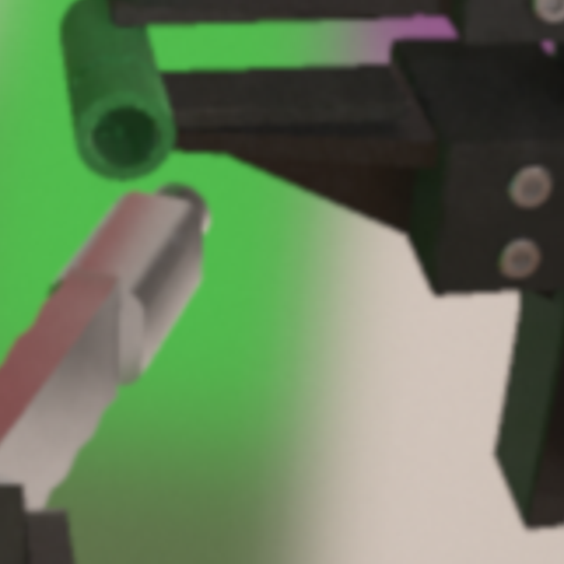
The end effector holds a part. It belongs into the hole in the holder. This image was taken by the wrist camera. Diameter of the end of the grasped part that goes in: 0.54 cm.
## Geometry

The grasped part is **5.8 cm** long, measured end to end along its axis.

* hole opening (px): (124, 137)
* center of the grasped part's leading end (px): (179, 210)
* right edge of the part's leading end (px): (210, 209)
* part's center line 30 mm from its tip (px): (36, 415)
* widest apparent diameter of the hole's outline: 68 px
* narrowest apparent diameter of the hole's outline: 60 px
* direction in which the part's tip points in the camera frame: [0.43, -0.35, 0.83]
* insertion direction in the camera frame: [0.00, -0.39, 0.92]
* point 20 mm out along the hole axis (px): (149, 259)
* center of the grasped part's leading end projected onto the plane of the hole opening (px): (165, 150)

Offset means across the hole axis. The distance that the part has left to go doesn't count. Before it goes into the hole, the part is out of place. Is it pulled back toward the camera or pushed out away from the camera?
Pushed out

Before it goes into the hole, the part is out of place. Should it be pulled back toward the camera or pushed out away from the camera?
Pulled back

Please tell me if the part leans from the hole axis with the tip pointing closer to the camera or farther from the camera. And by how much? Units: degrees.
farther, 7°

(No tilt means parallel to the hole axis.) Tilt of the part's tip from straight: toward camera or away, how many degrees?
Away, 7°

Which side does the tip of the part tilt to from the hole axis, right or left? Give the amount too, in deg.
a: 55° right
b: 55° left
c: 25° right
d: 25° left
c
